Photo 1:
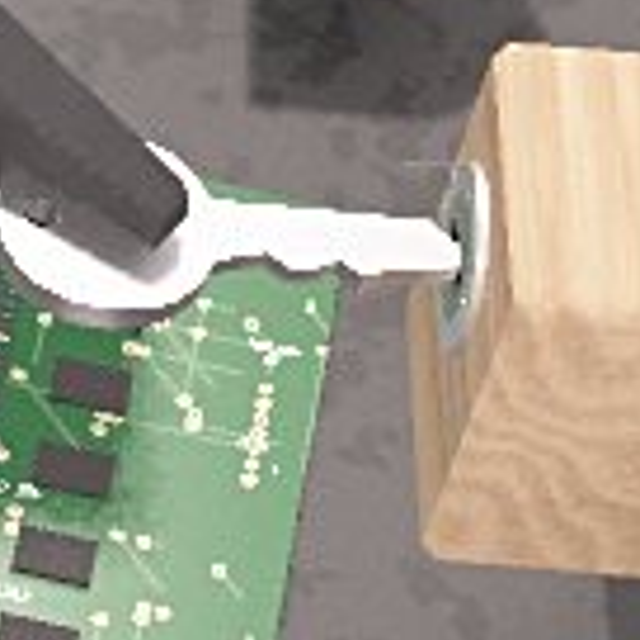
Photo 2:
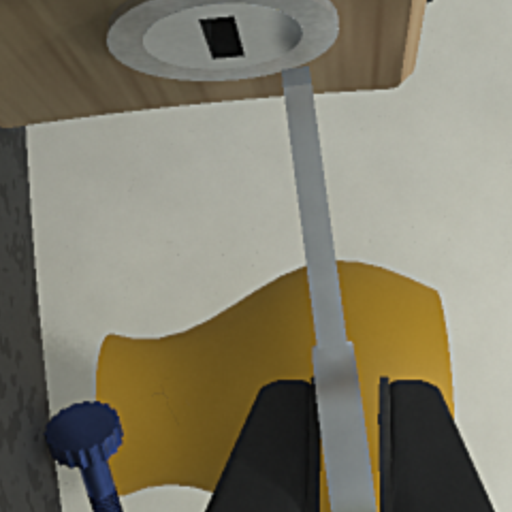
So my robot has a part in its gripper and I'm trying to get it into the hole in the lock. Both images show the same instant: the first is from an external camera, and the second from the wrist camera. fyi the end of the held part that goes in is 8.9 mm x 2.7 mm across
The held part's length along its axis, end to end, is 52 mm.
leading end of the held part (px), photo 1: (456, 263)
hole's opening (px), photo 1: (456, 256)
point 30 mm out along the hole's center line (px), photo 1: (188, 234)
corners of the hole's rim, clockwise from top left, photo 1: (456, 214), (461, 281), (455, 298), (450, 232)
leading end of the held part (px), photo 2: (295, 72)
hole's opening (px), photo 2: (222, 38)
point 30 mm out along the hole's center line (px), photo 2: (239, 355)
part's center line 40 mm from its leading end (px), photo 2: (350, 478)
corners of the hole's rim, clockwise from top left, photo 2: (198, 19), (234, 15), (245, 55), (212, 59)
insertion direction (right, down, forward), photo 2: [-0.07, -1.00, 0.00]
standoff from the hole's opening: 1.7 mm
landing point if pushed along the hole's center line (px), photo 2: (294, 57)
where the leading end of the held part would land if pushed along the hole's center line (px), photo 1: (471, 264)
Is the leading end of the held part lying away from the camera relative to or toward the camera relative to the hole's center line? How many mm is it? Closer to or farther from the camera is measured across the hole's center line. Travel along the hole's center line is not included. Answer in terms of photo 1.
toward, 8.8 mm
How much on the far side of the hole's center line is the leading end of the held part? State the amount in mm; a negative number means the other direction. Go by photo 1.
-8.8
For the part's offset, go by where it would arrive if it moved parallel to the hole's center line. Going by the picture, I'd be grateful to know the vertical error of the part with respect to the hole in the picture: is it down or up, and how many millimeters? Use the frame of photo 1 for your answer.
Down, 0.7 mm
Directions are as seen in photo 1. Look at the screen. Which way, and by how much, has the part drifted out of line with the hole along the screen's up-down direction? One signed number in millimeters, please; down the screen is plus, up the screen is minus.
+0.7 mm
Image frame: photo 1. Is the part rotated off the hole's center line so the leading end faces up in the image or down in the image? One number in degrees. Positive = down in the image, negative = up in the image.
1
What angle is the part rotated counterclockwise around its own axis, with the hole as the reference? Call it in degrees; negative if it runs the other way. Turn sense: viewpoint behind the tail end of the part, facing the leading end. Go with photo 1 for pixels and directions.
0
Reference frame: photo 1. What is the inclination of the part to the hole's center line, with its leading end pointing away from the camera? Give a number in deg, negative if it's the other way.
4
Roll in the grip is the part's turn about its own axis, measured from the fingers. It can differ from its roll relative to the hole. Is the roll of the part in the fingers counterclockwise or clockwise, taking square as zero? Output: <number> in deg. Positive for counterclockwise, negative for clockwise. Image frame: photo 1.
0
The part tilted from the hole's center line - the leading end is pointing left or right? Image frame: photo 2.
left
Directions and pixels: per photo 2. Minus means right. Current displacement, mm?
-6.8 mm
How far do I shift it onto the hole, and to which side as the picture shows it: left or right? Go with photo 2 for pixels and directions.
6.8 mm to the left
